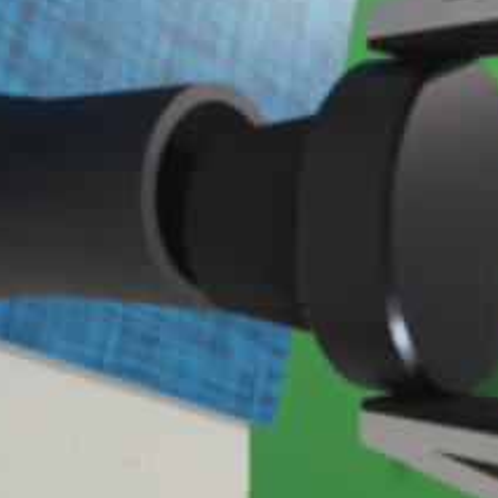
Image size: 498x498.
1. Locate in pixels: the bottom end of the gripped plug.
[240, 221]
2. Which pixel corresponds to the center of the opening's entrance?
[217, 196]
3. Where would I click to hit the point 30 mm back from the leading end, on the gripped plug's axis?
[442, 225]
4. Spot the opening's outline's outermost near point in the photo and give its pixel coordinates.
[154, 195]
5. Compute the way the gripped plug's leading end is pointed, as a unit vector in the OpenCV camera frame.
[-0.72, -0.01, 0.69]
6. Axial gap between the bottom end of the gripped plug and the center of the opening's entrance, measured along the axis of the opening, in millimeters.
12.5 mm
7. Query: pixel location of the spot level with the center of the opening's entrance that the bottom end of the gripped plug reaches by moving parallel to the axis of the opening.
[173, 220]
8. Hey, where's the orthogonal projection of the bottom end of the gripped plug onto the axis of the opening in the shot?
[283, 196]
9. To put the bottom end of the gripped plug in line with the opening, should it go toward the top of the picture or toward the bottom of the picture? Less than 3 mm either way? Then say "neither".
up
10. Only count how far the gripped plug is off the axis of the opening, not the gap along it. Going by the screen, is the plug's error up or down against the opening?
The error is down on the screen.
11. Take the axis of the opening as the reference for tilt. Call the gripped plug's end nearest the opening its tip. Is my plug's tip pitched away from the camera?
No.
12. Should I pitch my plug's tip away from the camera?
Yes.
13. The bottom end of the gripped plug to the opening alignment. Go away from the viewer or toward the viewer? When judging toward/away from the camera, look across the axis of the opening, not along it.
away
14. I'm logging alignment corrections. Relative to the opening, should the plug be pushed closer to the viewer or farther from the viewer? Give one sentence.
It should be pushed farther from the viewer.
